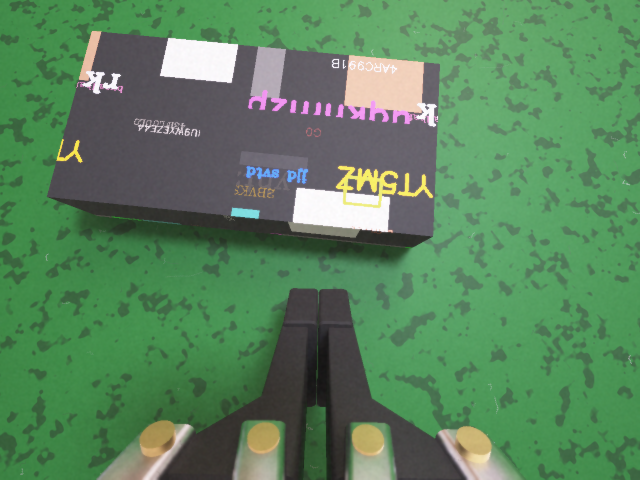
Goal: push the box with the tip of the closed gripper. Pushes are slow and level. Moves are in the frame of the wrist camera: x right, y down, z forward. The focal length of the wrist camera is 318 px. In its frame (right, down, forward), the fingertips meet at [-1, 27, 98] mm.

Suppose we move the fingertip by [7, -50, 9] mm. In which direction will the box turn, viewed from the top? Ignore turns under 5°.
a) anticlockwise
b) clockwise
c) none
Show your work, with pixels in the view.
The push goes from [317, 326] to [339, 171].
In the view, it goes mostly up.
The center of mass is at [258, 144]. Projected to the push's height, it's at [256, 138].
The push's line passes right of the center of mass.
Pushing up, right of the center of mass, turns it counterclockwise.
Answer: a

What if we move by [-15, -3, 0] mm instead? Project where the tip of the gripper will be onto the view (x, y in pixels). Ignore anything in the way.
[270, 318]

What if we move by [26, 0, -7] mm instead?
[410, 333]

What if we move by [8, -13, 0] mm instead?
[343, 284]

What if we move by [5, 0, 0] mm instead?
[335, 326]
